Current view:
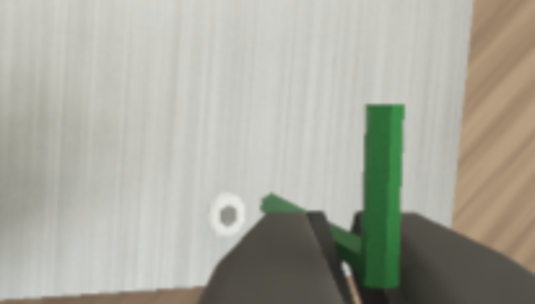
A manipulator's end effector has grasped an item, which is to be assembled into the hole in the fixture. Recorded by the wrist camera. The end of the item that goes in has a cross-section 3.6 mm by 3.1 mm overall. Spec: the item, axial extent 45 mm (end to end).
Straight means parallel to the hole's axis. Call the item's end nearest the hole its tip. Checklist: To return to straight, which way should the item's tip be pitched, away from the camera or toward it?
The tip should be pitched 25° toward the camera.
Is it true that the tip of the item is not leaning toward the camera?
Yes
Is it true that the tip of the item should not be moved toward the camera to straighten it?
No
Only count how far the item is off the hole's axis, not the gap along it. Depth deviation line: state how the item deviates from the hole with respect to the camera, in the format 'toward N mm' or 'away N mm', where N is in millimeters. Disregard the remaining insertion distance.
toward 8.2 mm
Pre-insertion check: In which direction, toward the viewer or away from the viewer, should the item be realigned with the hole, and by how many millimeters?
Away from the viewer, 8.2 mm
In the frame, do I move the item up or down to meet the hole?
down
